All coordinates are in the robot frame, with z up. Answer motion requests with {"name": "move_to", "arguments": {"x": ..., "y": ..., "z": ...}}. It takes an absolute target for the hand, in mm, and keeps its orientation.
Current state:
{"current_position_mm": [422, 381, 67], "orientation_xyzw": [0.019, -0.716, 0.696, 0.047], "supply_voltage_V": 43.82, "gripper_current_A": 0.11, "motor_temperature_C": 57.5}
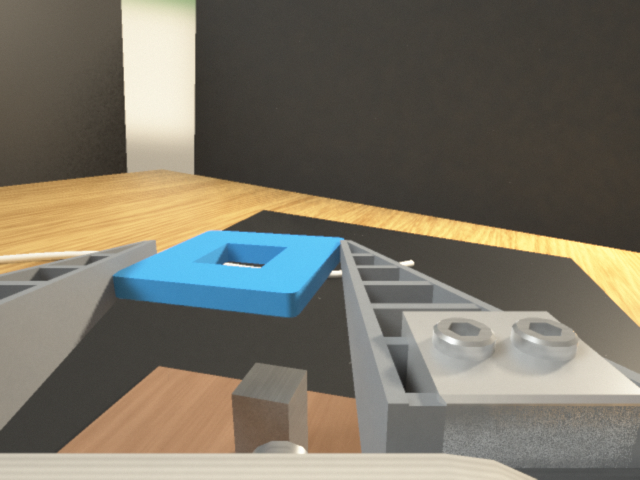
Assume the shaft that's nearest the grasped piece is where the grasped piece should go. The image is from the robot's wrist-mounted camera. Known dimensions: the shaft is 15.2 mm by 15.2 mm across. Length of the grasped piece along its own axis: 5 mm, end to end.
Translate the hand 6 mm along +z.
{"name": "move_to", "arguments": {"x": 422, "y": 381, "z": 73}}
